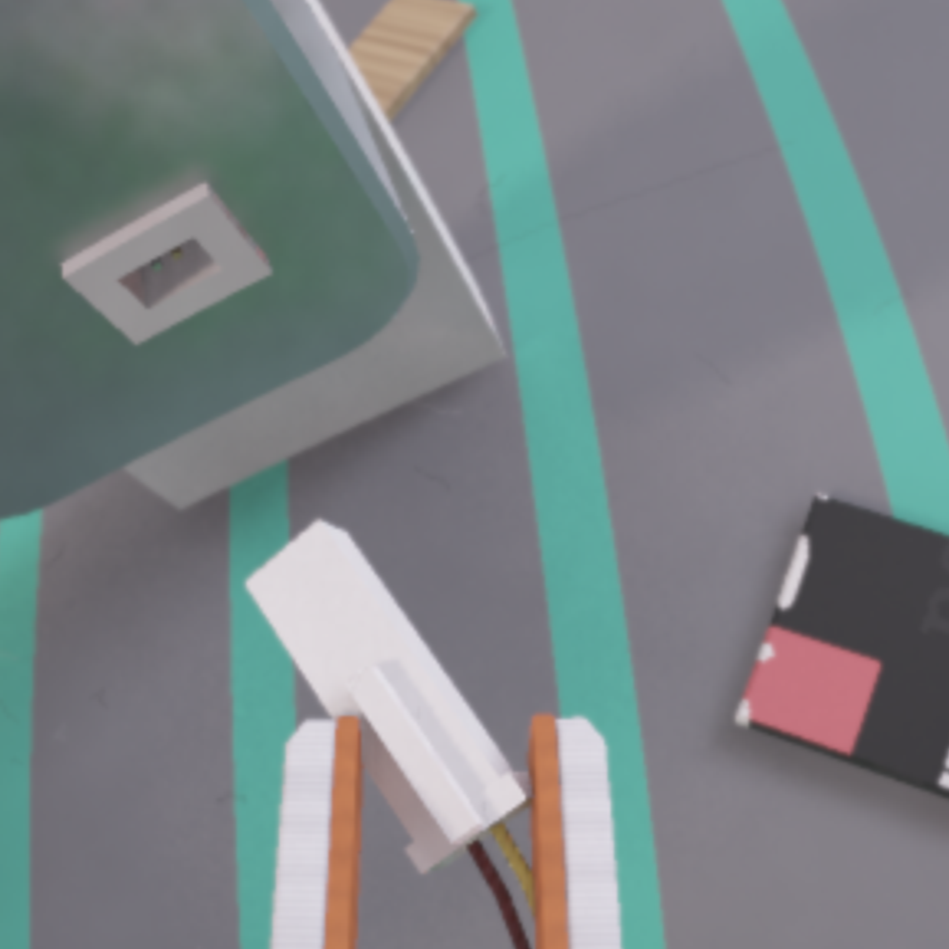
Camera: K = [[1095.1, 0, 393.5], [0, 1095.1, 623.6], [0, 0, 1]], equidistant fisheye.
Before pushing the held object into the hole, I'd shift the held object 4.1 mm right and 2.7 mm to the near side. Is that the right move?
Not yet. That move goes the wrong way. Tilt the held object's tail end 17° left and 3° to the near side, pivoting on its tip. Twist it 5° clockwise, as seen from its tail end. Shift the held object 4.1 mm left and 2.7 mm to the near side. Then guide it straight in.
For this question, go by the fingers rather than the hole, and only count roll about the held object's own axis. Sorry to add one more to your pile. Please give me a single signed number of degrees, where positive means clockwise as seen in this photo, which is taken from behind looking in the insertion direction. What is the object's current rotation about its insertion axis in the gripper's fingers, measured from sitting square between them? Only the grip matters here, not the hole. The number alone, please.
-22
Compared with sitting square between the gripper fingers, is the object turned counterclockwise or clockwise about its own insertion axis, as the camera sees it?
Counterclockwise
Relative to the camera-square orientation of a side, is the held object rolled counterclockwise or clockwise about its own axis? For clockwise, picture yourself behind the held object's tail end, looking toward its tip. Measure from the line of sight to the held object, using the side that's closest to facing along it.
Counterclockwise
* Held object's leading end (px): [294, 554]
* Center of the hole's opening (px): [169, 274]
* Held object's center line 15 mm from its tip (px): [410, 726]
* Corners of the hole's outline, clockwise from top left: [116, 279], [193, 237], [222, 269], [147, 309]
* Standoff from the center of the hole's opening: 26.9 mm
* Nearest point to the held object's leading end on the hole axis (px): [232, 551]
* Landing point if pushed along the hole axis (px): [223, 284]
